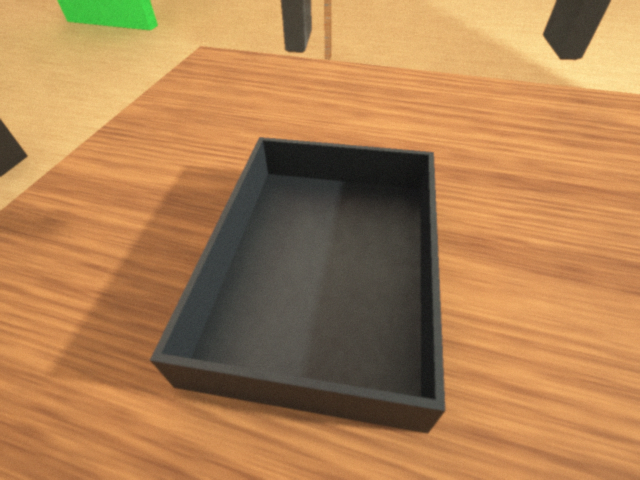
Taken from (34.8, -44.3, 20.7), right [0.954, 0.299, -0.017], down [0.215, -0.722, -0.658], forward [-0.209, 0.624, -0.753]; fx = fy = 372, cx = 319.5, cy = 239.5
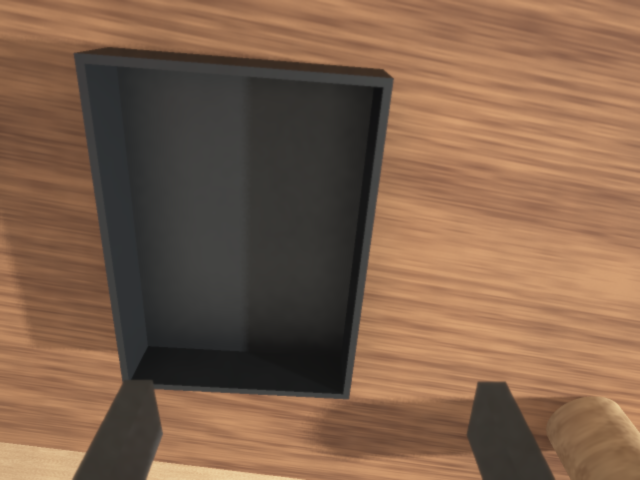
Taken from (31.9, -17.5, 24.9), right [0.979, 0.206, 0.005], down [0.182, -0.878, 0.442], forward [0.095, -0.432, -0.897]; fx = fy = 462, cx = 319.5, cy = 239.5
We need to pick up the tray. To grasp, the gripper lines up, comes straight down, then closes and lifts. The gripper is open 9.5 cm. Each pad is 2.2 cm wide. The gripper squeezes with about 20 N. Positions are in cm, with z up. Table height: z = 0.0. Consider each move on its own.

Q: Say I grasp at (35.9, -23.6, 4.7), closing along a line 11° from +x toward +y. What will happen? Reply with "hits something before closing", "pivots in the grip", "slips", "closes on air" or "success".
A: closes on air

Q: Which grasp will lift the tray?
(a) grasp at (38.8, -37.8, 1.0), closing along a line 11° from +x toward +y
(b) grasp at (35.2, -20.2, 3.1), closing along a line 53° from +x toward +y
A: (b)

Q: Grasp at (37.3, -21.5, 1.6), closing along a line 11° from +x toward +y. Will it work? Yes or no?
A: Yes

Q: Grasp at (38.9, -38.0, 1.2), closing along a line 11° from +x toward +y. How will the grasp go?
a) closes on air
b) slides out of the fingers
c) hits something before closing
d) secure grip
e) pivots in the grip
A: c
